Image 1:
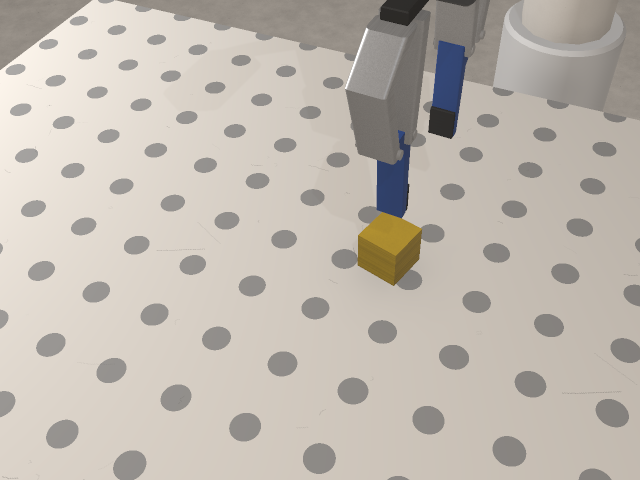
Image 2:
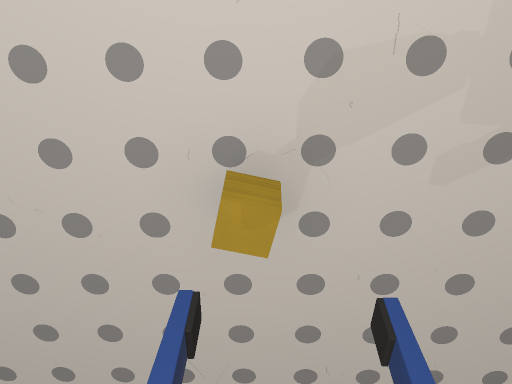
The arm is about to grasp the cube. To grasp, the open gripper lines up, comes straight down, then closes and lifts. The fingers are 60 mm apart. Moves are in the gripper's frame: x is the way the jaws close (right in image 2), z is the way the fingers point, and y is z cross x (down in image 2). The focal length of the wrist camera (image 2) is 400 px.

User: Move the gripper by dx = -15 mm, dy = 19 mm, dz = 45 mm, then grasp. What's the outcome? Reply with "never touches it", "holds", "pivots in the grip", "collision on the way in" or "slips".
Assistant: never touches it

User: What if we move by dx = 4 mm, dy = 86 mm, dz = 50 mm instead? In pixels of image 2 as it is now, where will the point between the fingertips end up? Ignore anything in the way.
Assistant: (281, 351)

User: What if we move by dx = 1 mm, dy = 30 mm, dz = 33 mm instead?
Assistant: (282, 300)

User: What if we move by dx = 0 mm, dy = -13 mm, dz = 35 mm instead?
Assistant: (285, 220)

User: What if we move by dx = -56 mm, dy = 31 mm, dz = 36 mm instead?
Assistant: (160, 292)
